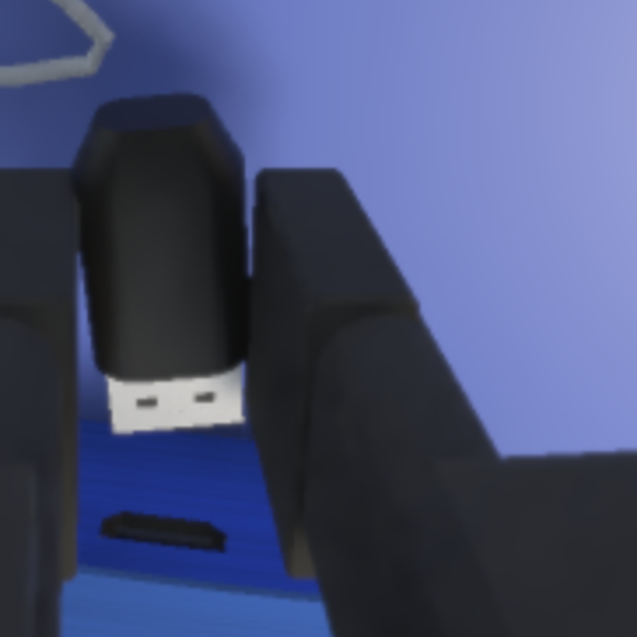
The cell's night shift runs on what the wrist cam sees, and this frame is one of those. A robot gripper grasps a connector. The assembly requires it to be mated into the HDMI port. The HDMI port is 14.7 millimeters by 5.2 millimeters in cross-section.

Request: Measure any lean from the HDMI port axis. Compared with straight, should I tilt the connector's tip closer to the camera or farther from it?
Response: Closer to the camera.

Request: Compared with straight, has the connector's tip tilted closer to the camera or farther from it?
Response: Farther from the camera.

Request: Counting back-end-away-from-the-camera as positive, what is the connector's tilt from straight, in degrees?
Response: -8 degrees

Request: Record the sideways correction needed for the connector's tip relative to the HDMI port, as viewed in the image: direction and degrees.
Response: Left, 8°

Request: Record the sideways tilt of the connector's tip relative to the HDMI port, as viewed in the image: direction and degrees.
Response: Right, 8°

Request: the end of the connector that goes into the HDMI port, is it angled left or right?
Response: right

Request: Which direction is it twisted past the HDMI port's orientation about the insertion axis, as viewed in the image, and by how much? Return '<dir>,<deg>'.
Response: counterclockwise,9

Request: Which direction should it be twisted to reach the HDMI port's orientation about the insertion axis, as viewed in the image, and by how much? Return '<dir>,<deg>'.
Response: clockwise,9

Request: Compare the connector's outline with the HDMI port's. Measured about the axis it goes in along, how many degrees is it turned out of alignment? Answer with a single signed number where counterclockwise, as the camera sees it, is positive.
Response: +9 degrees
